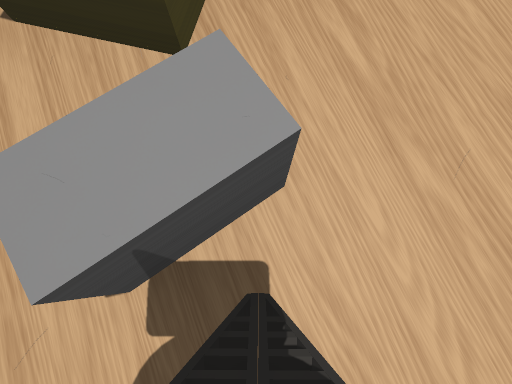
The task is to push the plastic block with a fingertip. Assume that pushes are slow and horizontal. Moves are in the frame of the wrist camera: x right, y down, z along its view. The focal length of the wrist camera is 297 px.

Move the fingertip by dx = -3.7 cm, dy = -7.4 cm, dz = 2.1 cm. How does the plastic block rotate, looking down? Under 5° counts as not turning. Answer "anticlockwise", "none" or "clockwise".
anticlockwise
